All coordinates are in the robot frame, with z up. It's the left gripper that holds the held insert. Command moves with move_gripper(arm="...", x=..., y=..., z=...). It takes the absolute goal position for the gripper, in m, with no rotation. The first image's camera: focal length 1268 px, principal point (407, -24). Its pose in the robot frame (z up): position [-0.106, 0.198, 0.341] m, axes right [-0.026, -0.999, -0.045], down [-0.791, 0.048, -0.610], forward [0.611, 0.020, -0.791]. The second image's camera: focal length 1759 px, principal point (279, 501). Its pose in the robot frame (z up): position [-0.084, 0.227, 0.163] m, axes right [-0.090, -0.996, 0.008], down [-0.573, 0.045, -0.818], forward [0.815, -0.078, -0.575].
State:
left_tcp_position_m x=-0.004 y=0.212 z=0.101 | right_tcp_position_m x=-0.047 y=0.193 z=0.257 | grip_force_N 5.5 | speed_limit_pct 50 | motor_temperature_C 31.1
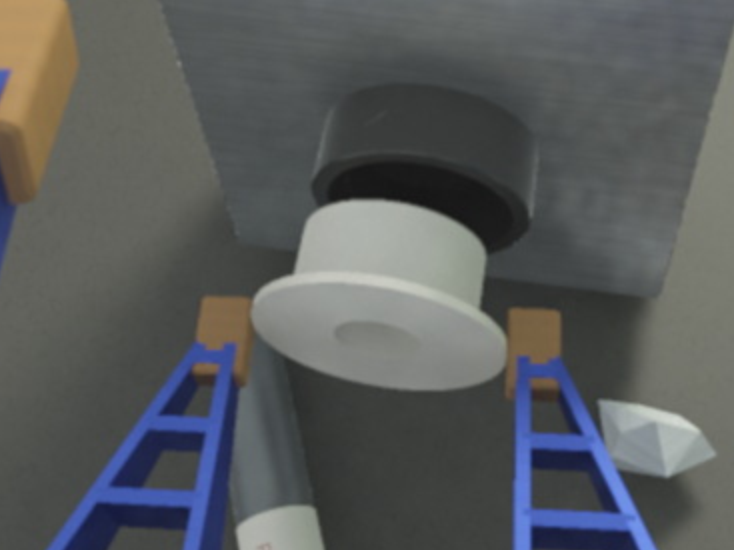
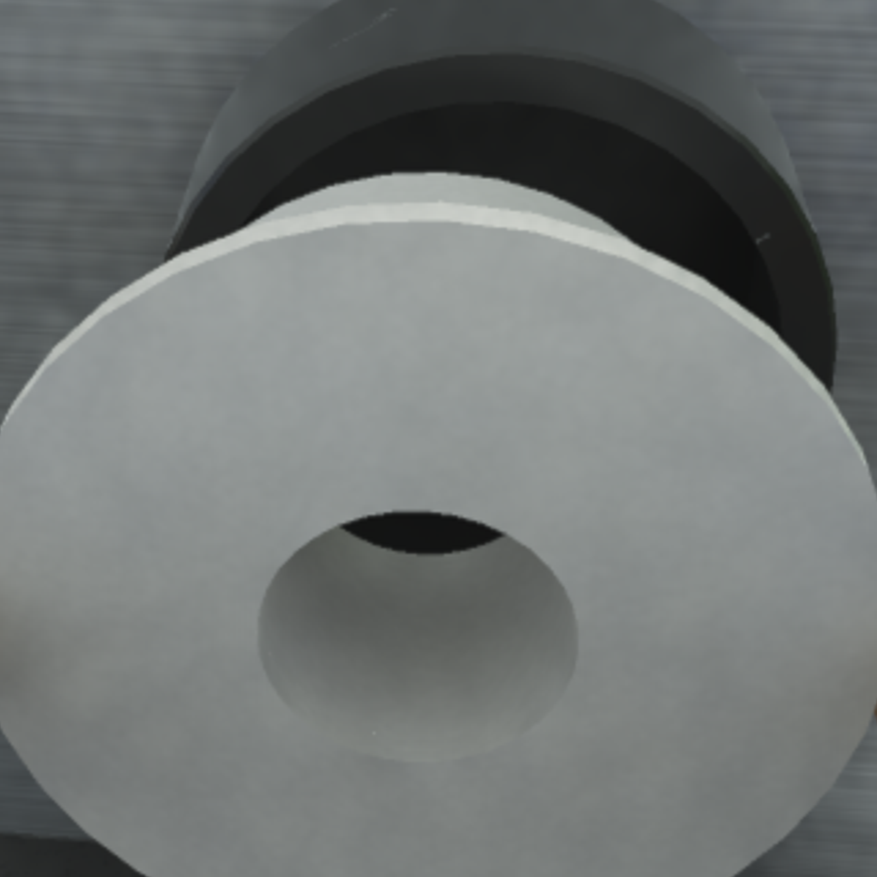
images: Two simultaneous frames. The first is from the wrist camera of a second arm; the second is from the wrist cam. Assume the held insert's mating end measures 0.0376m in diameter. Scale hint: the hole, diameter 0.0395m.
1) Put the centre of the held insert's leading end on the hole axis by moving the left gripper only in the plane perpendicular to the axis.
move_gripper(arm="left", x=-0.005, y=0.208, z=0.101)

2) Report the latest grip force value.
5.5 N
